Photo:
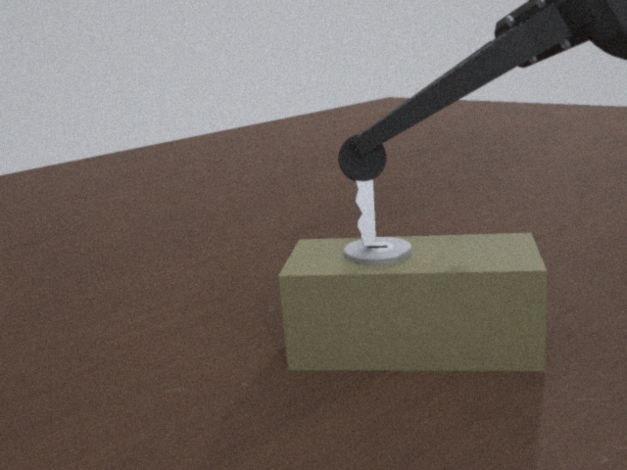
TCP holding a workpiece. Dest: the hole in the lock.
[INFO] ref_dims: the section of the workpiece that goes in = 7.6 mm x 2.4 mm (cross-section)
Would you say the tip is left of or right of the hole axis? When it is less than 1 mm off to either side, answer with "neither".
left
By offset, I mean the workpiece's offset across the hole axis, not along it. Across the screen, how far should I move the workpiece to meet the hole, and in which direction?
4.5 mm to the right
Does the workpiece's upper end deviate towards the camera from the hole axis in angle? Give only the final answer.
no
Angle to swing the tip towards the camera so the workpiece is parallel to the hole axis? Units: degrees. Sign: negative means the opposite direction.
-20
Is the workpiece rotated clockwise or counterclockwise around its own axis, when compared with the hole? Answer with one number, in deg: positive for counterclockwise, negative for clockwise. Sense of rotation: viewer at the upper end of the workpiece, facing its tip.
+15
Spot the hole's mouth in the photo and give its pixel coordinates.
(377, 246)
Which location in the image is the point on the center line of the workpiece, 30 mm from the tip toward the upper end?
(363, 173)
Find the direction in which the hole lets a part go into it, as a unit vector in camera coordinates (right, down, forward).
[0.08, 0.95, 0.30]
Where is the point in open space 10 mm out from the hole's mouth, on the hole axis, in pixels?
(376, 223)
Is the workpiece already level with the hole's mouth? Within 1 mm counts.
yes
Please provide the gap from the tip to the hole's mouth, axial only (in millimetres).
0.6 mm
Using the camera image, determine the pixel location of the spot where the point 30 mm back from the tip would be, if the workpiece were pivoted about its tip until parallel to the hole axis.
(362, 175)
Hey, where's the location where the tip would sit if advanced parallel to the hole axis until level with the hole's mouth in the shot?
(366, 247)
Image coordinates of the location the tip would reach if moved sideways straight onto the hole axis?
(377, 245)
